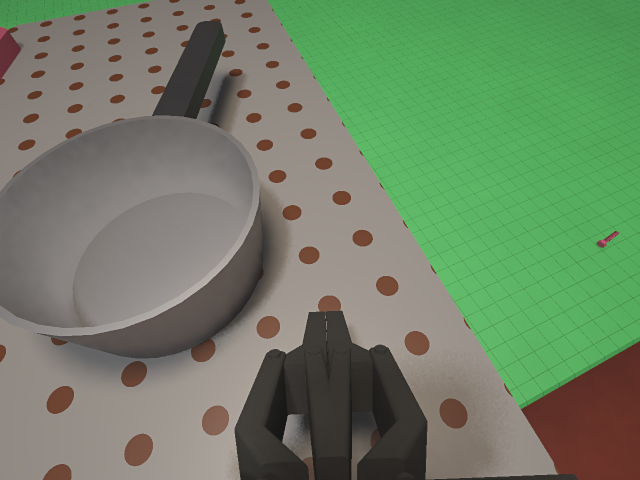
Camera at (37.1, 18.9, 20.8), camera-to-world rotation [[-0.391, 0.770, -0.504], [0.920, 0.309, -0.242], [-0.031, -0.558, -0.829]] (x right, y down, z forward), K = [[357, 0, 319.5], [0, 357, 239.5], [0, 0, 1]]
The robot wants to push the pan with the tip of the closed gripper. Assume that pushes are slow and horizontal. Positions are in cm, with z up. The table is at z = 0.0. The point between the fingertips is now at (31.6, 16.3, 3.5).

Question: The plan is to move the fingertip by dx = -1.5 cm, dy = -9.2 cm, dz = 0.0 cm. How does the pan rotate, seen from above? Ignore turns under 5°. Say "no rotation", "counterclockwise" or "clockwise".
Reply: no rotation
